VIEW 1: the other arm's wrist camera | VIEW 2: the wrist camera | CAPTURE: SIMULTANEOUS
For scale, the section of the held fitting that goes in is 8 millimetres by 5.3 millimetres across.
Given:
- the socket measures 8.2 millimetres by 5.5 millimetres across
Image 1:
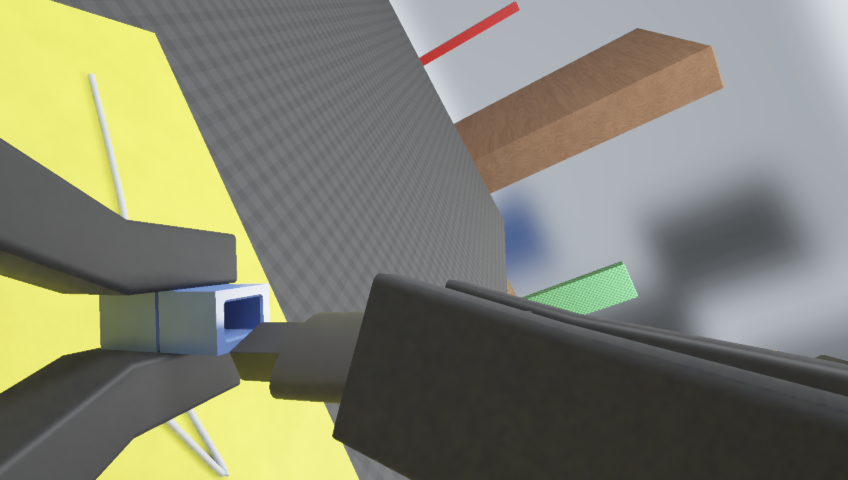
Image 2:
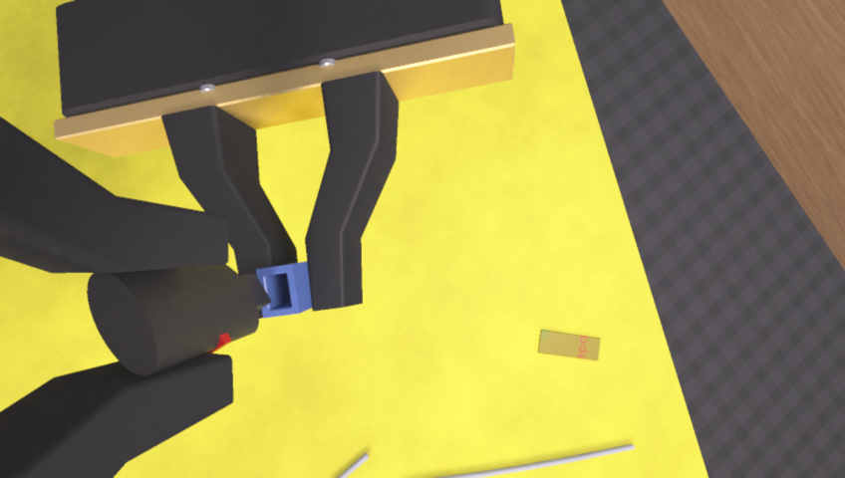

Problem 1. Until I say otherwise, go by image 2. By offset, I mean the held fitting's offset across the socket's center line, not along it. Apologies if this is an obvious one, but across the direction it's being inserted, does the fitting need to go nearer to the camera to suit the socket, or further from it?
nearer

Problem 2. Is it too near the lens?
No

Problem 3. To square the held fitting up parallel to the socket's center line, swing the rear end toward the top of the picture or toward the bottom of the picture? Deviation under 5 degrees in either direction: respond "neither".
neither

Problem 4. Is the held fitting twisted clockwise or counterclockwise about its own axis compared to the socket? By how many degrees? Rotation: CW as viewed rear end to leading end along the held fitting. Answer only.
counterclockwise, 23.8 degrees

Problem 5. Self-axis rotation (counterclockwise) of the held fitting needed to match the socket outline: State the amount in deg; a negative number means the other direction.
-23.8

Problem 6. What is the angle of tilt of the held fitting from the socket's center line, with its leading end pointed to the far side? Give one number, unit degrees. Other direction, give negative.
1.5

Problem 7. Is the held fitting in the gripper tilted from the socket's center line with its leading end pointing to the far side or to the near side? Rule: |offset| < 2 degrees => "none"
none

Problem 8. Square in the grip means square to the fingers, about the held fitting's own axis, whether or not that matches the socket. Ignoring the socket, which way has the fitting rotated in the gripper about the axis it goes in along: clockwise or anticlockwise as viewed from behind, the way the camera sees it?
anticlockwise

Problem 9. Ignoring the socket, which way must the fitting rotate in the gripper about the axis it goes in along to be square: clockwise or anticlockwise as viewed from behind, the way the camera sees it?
clockwise

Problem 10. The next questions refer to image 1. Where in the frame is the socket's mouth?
[245, 316]

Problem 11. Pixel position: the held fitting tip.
[251, 350]

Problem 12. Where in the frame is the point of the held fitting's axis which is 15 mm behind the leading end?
[335, 352]

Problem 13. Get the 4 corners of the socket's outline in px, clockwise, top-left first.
[225, 302], [261, 296], [262, 329], [226, 340]

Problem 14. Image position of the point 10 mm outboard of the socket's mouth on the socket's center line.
[300, 318]

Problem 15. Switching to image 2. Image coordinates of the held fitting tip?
[255, 293]

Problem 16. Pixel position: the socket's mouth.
[277, 291]

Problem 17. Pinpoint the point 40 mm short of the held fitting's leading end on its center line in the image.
[131, 320]

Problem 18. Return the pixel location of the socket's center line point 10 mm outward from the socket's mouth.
[257, 297]

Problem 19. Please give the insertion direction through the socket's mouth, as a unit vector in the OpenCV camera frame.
[0.14, -0.02, 0.99]

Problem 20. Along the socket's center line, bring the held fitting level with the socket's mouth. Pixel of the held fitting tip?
[257, 292]

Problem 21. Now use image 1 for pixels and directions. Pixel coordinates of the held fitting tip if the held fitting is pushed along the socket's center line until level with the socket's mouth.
[244, 349]
